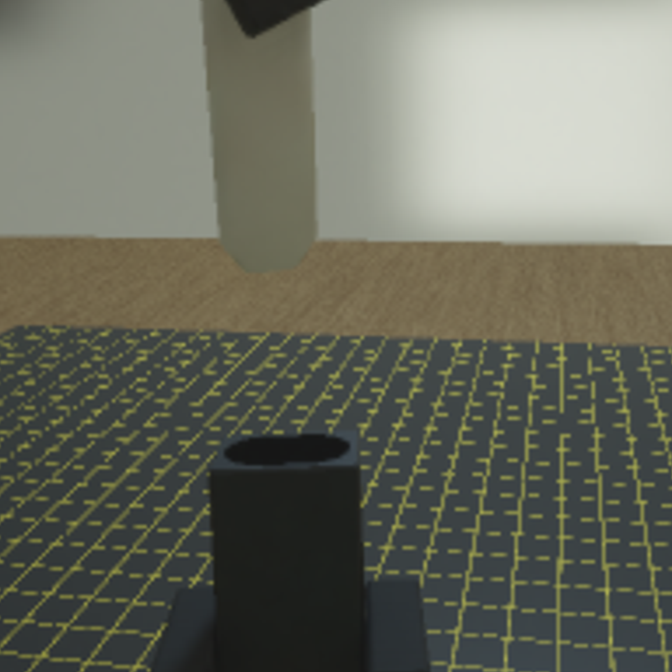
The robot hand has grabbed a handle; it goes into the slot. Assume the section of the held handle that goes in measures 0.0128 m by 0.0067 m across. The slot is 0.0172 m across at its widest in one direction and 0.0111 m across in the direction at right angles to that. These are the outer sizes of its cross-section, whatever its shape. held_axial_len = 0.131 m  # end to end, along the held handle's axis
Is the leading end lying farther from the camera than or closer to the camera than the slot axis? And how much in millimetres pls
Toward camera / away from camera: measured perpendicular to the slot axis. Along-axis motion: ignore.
closer, 1.9 mm

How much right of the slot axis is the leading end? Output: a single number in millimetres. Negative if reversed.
-1.2

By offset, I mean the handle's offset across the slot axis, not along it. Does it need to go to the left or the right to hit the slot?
right

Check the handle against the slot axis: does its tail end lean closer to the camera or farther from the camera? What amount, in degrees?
closer, 16°

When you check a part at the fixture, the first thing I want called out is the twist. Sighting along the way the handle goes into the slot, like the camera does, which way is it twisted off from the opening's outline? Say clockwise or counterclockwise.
counterclockwise

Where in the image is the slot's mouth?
(287, 449)

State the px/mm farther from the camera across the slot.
2.6

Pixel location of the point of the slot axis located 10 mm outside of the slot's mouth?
(284, 378)

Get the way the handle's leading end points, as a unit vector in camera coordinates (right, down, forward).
[0.00, 0.92, 0.39]

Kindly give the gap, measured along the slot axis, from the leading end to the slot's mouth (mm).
25.9 mm

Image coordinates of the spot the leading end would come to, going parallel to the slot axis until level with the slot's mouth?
(278, 455)
